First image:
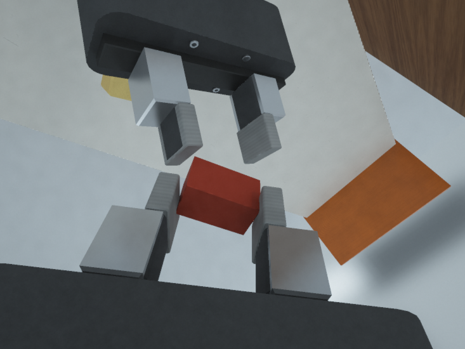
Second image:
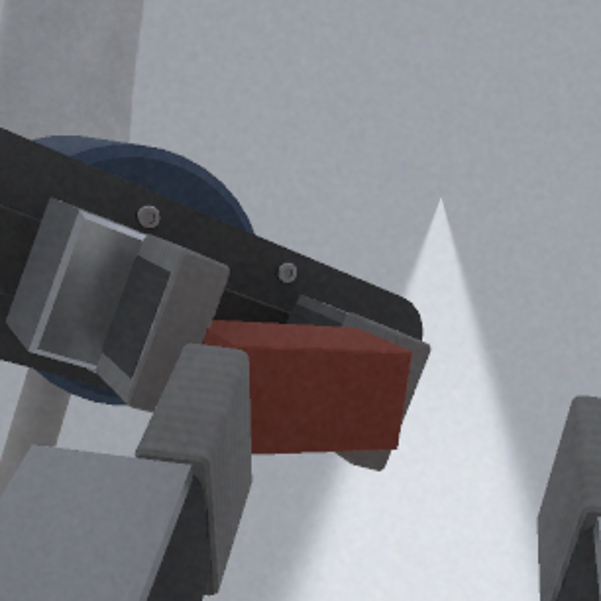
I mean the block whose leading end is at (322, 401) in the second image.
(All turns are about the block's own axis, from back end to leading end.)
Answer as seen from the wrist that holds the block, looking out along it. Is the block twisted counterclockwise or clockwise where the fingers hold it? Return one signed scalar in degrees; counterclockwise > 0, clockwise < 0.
-15
